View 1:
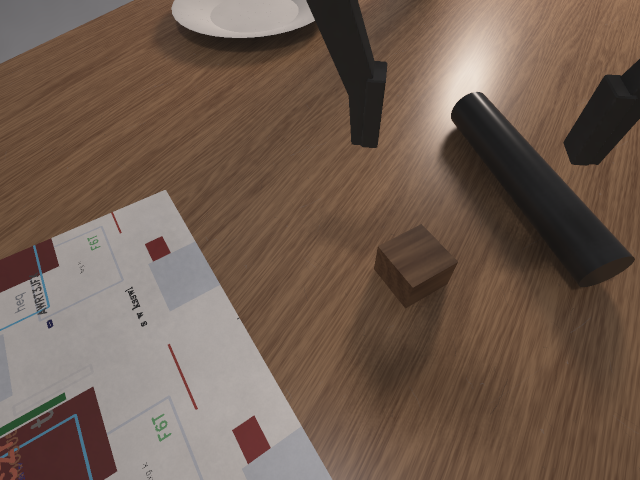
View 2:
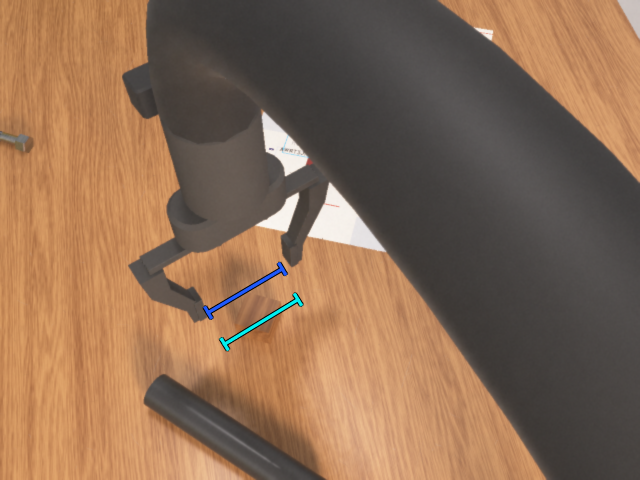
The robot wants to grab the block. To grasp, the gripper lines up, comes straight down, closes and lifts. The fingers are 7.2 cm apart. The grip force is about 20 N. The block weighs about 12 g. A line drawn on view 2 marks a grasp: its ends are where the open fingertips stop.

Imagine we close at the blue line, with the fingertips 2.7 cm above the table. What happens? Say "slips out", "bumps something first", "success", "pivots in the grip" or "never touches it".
never touches it
